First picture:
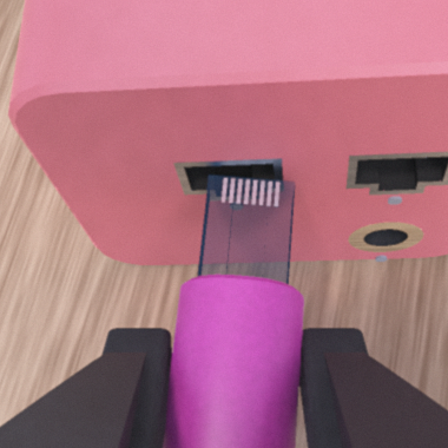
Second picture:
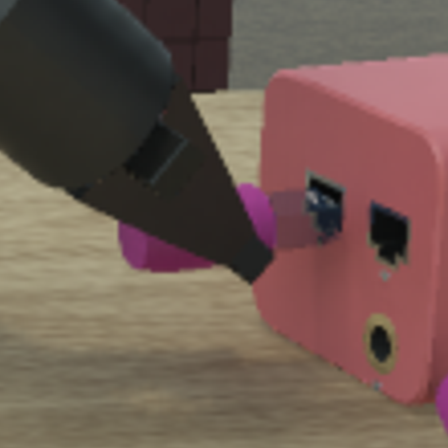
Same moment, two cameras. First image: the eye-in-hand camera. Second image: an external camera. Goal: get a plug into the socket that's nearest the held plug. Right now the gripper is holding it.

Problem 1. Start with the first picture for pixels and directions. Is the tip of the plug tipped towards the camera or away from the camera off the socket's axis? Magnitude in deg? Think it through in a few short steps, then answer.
If it were straight, the plug would be seen about 62° from end-on
It's seen about 65° from end-on
Its back end leans 65 - 62 = 3° away from the camera, so its tip points towards the camera
=> Towards, 3°
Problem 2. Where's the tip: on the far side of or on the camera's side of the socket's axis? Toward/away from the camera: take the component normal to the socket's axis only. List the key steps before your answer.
The first picture: tip at (251, 187), socket at (230, 177)
The second picture: tip at (327, 213), socket at (324, 200)
Let g be the gap along the axis, d the offset away from the first picture's camera, and s the offset to the right in the first picture
s ≈ 2.8 mm
In the first picture it looks 1.4 mm out along the axis: 0.88 g + 0.48 d - 0.01 s = 1.4
In the second picture it looks 2.6 mm across the axis (down is positive): 0.91 d + 0.41 s = 2.6
Solving: g = 0.8 mm, d = 1.6 mm
=> Far side
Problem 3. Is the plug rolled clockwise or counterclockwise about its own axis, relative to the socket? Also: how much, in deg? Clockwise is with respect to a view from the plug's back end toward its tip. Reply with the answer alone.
Clockwise, 5°
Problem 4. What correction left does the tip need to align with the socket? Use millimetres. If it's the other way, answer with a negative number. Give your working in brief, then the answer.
Tip at (251, 187), socket at (230, 177)
Gap along the axis ≈ 0.7 mm
Pushed straight in, it lands at (251, 182)
Its miss has a component of 20.8 px right
Scale that way ≈ 7.31 px/mm
Offset = 20.8 / 7.31 = 2.8 mm
=> 2.8
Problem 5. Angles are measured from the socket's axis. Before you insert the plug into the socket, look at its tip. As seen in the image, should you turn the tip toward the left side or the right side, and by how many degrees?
The left side, 5 degrees
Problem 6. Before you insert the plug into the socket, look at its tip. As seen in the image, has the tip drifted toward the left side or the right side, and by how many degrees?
The right side, 5 degrees
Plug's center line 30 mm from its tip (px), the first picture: (231, 407)
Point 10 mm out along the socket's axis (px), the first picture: (230, 244)
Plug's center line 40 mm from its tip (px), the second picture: (138, 236)
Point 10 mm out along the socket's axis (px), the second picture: (280, 205)
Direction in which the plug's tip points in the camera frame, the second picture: [0.94, -0.12, 0.31]
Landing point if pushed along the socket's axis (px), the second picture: (331, 213)
